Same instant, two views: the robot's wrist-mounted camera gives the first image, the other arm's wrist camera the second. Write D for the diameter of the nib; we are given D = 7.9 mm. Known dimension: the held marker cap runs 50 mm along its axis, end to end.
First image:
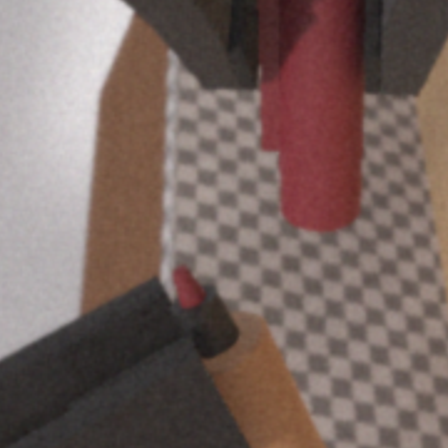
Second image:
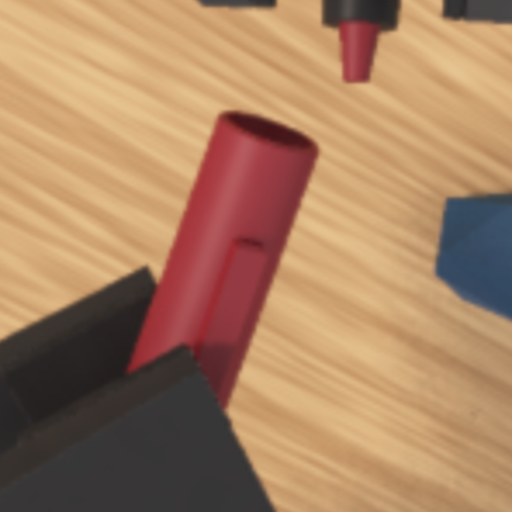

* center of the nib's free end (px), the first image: (178, 269)
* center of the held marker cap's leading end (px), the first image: (320, 208)
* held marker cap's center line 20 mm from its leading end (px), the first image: (321, 84)
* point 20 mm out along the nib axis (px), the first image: (119, 150)
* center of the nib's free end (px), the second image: (356, 81)
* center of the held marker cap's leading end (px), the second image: (270, 130)
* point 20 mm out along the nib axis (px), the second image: (341, 302)
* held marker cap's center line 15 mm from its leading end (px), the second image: (222, 263)
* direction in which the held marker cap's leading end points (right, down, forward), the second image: [0.34, -0.93, -0.12]
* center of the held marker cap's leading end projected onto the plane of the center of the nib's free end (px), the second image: (272, 104)
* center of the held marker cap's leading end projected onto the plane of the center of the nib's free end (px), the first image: (327, 224)

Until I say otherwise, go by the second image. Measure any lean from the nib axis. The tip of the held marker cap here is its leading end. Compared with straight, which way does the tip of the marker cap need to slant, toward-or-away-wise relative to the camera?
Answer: Away from the camera

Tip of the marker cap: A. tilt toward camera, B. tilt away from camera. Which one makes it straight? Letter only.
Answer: B

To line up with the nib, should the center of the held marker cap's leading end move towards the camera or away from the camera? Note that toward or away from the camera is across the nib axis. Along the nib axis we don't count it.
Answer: towards

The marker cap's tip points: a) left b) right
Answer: b

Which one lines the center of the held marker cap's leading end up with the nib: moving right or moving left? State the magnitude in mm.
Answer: 8 mm right

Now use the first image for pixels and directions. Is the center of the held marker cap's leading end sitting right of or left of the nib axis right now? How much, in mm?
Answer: 21 mm right

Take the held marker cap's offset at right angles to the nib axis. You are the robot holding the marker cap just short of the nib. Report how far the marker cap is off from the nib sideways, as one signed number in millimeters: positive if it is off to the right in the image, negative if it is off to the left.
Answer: +21 mm
